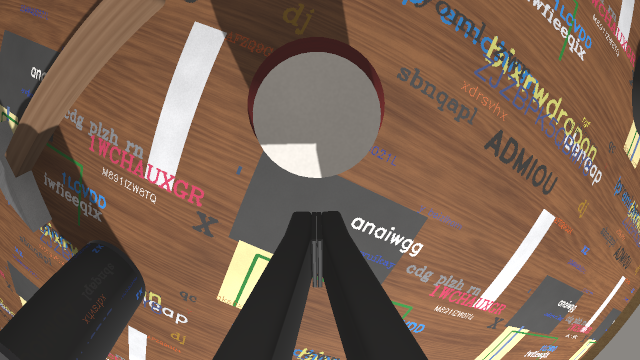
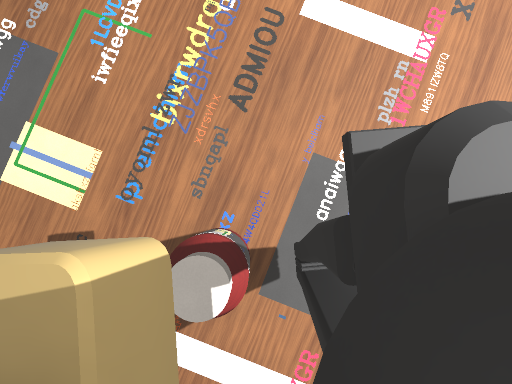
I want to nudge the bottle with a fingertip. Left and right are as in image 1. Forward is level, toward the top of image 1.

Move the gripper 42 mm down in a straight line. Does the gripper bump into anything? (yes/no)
yes
